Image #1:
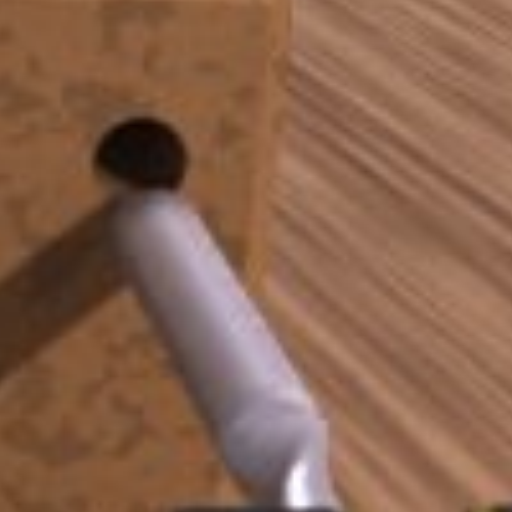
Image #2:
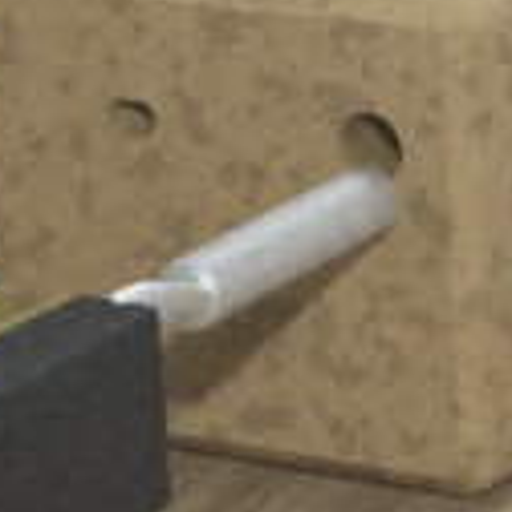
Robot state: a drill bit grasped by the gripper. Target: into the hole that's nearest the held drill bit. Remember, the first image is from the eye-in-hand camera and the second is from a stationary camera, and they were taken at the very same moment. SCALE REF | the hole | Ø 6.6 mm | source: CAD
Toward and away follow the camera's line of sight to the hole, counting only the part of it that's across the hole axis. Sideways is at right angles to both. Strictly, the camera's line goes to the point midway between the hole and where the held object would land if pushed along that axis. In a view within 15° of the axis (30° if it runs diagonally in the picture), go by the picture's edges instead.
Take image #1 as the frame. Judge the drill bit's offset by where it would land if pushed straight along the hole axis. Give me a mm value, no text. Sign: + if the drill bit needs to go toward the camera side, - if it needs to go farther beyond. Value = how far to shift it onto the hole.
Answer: 4.1
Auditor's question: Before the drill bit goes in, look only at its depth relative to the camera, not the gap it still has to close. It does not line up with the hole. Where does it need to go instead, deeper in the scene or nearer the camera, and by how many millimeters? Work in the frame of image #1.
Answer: Nearer the camera, 4.1 mm
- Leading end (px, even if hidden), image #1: (151, 228)
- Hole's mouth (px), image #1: (140, 163)
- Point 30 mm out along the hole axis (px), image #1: (224, 348)
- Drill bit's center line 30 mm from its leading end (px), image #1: (263, 424)
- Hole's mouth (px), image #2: (370, 148)
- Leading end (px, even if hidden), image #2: (371, 198)
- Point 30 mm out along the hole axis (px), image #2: (178, 238)
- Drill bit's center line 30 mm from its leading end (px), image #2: (194, 292)
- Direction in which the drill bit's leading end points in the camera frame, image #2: [0.52, -0.31, 0.80]
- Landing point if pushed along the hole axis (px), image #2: (380, 193)
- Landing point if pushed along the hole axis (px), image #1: (147, 220)
